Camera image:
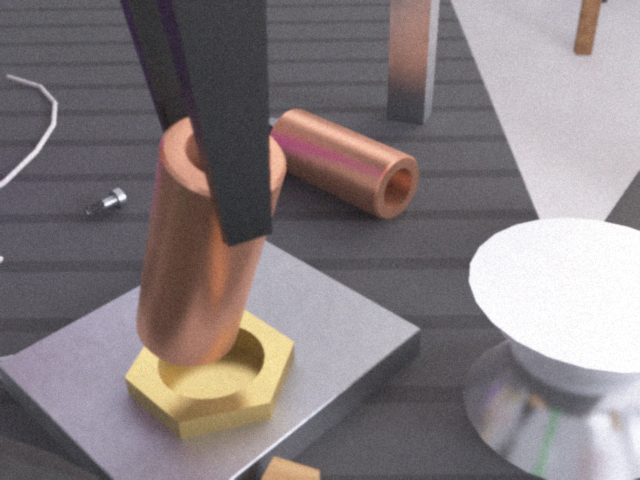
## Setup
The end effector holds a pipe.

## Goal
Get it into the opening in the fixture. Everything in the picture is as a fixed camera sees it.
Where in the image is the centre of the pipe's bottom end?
(187, 323)
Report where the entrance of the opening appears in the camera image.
(211, 359)
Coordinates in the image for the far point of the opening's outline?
(206, 324)
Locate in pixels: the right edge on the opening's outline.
(264, 350)
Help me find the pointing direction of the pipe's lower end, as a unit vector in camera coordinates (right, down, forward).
[-0.25, 0.67, 0.70]
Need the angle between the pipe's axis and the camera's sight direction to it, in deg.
37 deg
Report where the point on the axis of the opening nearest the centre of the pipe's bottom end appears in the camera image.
(205, 311)
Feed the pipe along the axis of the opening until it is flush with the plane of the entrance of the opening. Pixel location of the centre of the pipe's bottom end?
(194, 371)
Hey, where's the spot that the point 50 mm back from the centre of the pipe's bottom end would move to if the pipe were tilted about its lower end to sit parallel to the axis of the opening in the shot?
(170, 210)
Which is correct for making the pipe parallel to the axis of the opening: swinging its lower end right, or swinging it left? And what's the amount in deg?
Right, 12 deg
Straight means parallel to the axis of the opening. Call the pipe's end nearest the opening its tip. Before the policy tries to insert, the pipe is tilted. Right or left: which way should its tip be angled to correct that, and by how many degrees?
Right, 12 degrees
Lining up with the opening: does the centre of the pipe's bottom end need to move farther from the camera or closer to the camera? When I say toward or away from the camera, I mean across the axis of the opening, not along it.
Farther
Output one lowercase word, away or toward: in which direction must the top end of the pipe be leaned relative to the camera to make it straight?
away
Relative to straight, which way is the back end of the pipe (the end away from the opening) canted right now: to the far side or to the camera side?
Camera side
